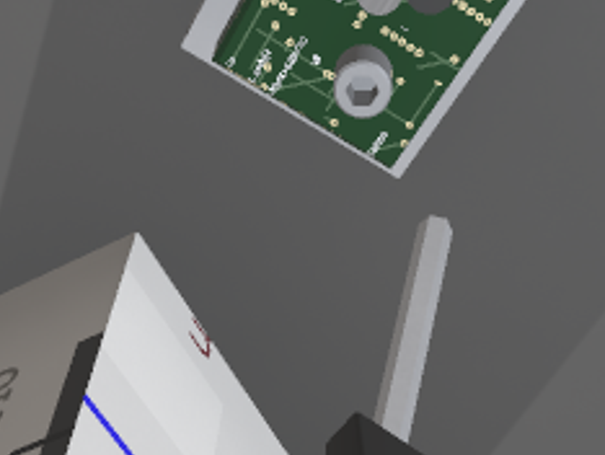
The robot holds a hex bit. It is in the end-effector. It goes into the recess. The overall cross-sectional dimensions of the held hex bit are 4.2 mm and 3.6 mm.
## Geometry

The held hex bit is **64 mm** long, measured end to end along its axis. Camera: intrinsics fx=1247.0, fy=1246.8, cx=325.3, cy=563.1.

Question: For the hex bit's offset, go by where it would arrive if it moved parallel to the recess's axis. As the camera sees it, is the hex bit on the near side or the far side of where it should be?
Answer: the far side
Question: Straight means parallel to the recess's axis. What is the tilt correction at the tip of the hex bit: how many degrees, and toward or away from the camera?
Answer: 16° away from the camera
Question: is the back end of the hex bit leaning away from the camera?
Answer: yes
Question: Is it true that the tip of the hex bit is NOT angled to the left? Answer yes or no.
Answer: yes
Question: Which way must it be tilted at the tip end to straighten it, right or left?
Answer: left
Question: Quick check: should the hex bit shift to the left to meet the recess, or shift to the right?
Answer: It should shift to the left.
